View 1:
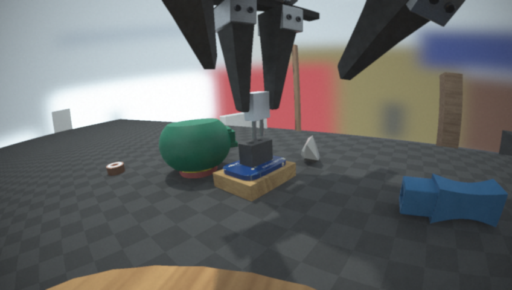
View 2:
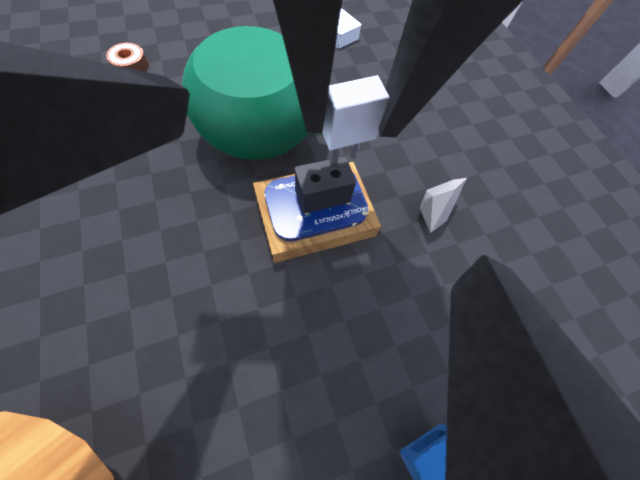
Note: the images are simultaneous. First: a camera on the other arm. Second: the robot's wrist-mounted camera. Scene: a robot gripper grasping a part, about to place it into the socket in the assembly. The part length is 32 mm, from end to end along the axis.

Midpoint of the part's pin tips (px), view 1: (258, 137)
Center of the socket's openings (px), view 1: (255, 141)
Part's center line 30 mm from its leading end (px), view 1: (256, 94)
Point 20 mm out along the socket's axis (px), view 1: (253, 111)
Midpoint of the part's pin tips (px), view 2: (343, 157)
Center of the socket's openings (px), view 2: (325, 174)
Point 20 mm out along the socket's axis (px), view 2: (331, 136)
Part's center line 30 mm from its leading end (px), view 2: (356, 96)
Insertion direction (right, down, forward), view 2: [-0.07, 0.41, 0.91]
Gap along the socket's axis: 1 mm
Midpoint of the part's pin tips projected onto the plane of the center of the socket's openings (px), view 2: (343, 158)
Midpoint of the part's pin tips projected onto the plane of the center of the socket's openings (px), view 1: (258, 137)
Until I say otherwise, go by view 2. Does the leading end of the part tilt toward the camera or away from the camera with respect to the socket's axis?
Away
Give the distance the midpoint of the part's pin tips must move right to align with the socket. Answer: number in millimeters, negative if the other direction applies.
-6
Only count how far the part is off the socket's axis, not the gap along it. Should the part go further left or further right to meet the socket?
left
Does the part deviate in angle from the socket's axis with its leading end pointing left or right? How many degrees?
Right, 0.6°
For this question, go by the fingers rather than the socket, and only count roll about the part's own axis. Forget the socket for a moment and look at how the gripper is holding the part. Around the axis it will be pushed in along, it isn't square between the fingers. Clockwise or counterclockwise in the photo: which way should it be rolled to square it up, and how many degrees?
clockwise, 19.0 degrees
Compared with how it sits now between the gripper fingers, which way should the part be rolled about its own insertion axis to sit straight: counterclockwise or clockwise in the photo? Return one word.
clockwise
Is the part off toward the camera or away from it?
away
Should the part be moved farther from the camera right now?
No
